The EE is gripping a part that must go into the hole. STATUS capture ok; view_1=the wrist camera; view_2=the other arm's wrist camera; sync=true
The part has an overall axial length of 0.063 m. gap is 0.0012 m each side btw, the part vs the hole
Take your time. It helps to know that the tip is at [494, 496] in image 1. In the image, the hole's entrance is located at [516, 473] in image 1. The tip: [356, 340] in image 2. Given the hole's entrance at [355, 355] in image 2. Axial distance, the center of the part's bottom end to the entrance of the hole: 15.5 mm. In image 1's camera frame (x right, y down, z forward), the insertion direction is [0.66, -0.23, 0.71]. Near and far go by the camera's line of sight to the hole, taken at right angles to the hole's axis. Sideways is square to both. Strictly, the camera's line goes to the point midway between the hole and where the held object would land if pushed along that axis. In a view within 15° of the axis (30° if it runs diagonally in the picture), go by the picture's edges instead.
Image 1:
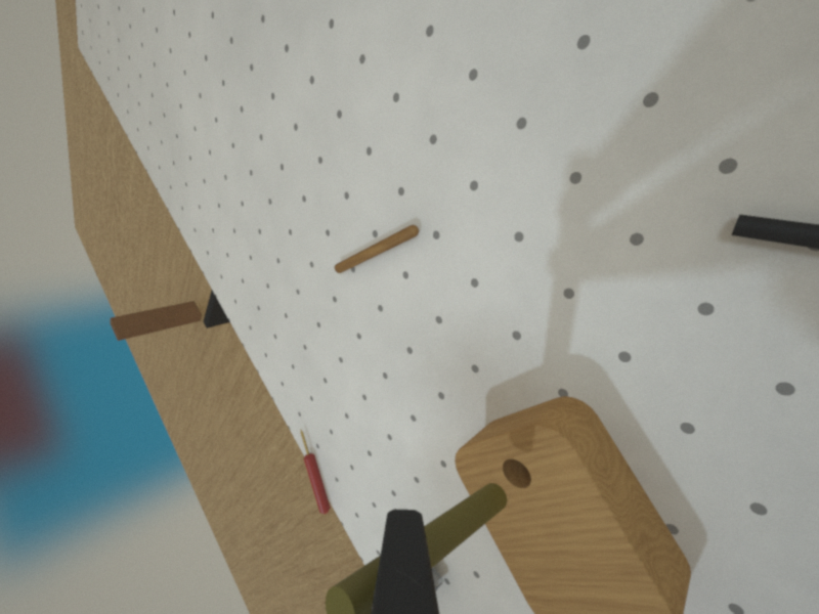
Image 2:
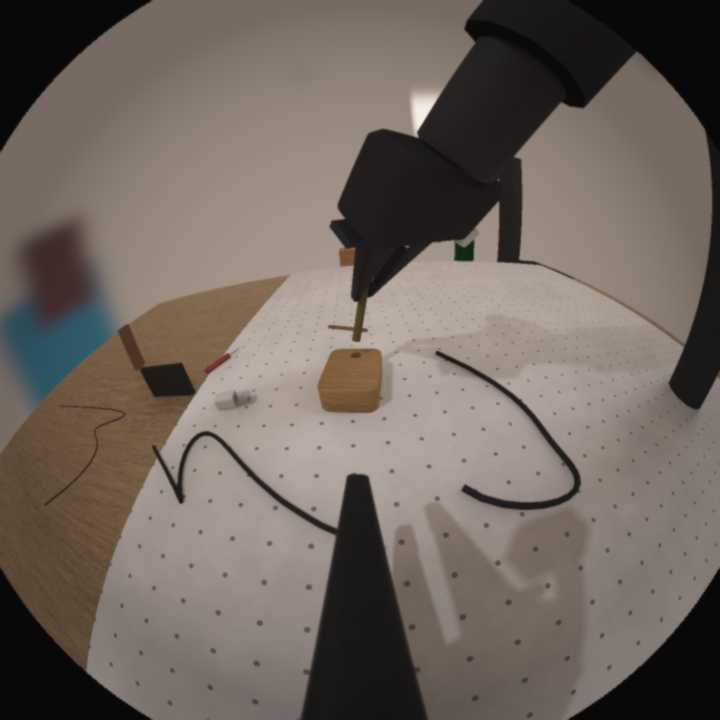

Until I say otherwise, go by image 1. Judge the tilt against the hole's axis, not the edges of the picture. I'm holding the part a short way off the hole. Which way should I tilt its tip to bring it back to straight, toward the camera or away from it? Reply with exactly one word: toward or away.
toward
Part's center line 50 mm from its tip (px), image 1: [387, 576]
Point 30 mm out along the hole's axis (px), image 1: [467, 530]
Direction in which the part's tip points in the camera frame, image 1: [0.62, 0.05, 0.79]
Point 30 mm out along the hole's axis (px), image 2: [353, 327]
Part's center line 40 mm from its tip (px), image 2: [362, 299]
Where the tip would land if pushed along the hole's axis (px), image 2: [357, 354]
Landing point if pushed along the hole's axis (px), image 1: [518, 470]
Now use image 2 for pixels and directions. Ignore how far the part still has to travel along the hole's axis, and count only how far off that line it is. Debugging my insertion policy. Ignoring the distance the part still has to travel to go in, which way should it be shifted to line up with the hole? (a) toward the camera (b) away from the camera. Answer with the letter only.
a
